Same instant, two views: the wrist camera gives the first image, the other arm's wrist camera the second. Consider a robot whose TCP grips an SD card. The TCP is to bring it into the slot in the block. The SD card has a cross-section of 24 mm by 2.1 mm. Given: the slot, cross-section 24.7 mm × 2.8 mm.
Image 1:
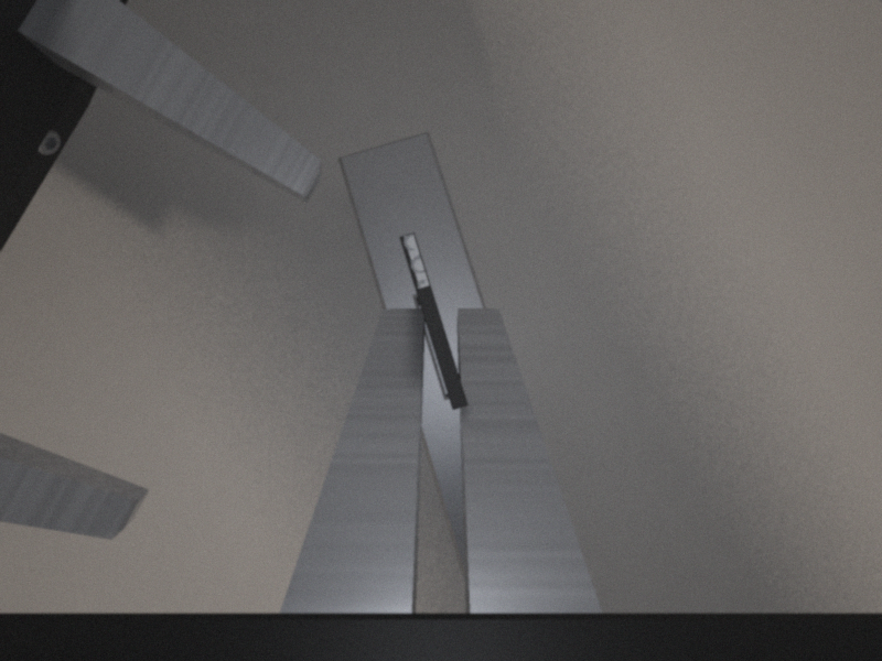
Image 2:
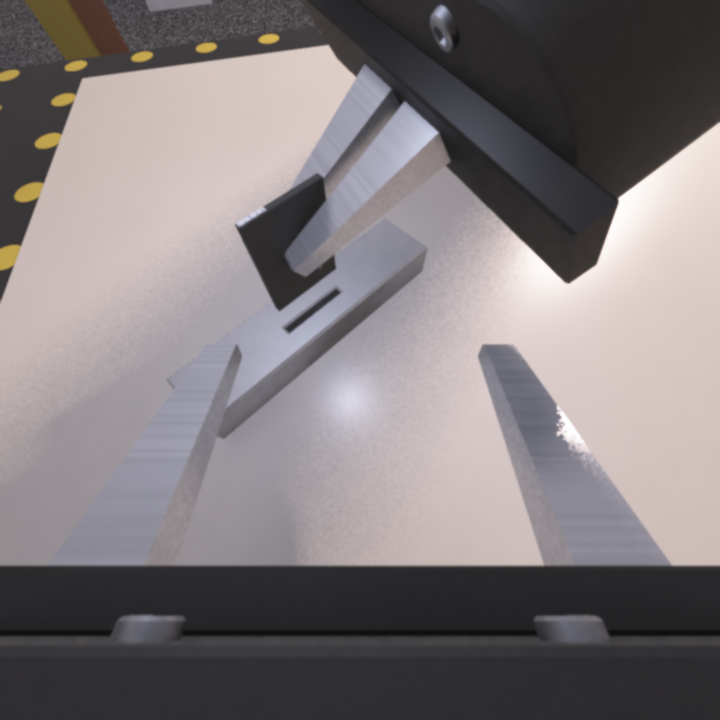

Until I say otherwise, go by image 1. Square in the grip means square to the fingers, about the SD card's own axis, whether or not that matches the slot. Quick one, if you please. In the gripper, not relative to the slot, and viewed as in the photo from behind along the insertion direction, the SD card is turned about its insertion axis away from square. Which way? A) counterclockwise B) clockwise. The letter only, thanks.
A
